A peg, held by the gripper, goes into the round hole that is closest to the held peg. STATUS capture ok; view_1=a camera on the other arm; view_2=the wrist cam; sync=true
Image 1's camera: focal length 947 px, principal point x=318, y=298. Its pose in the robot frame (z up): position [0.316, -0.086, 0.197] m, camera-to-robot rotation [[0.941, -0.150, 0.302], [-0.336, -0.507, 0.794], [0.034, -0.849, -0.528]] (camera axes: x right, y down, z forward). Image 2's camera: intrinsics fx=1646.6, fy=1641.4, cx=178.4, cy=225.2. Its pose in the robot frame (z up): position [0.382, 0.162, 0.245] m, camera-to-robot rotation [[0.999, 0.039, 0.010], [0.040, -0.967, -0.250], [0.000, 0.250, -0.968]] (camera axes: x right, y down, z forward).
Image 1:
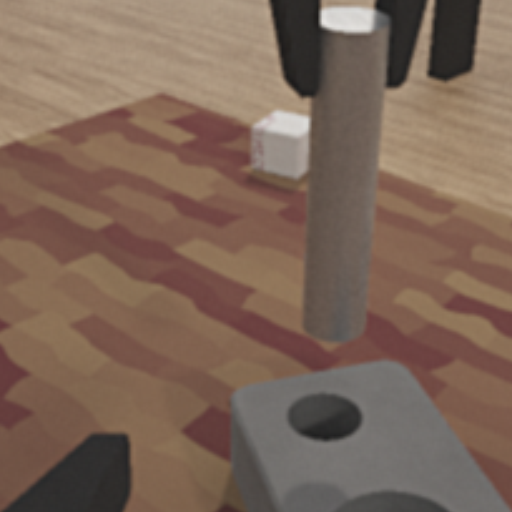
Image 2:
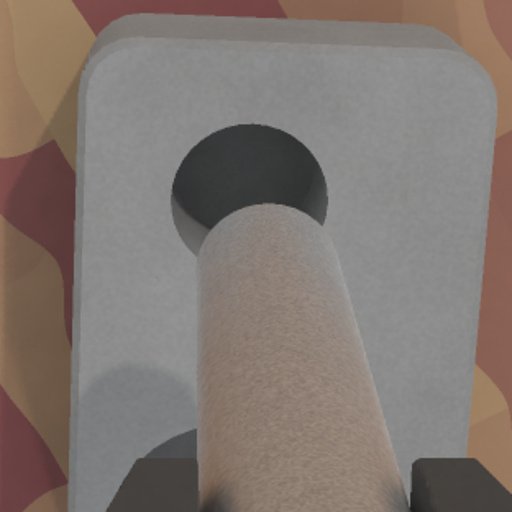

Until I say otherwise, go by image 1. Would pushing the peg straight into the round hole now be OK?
Yes. It's lined up and straight, so slide it straight in.
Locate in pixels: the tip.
x=333, y=323
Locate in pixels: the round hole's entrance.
x=324, y=416
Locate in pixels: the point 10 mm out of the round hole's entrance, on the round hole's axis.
x=326, y=388
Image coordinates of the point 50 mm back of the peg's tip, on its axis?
x=344, y=151
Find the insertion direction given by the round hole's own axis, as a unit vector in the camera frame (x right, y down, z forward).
[-0.03, 0.85, 0.53]
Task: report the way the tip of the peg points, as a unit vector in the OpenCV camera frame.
[-0.04, 0.83, 0.56]
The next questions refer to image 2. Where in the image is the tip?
x=267, y=272
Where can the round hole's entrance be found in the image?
x=249, y=200
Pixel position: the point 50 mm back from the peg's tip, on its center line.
x=292, y=447
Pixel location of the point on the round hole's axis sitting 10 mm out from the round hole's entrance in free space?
x=252, y=218
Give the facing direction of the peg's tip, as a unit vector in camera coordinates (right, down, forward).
[0.01, -0.28, 0.96]
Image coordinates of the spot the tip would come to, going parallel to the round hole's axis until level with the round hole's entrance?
x=255, y=207
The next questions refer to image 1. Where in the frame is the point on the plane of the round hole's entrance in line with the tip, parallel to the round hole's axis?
x=328, y=417
